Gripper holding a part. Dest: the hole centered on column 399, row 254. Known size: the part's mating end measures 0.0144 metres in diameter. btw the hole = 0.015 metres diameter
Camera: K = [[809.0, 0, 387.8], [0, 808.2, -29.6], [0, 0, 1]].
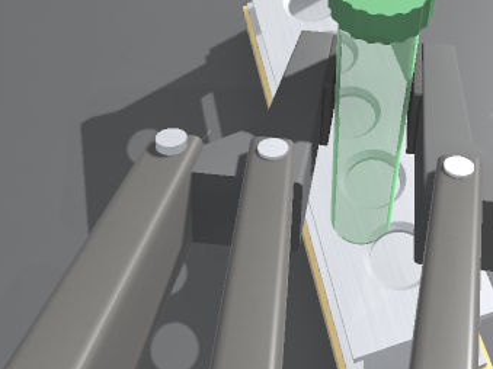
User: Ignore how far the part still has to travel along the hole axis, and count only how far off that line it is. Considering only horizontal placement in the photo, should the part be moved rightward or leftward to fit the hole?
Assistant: It should be moved rightward.

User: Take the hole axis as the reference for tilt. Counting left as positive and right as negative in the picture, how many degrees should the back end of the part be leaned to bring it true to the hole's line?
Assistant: 4°

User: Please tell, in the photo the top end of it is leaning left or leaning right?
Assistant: right

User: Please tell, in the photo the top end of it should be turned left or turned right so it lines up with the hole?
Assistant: left

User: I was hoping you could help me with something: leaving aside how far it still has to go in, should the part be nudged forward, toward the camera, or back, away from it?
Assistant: forward
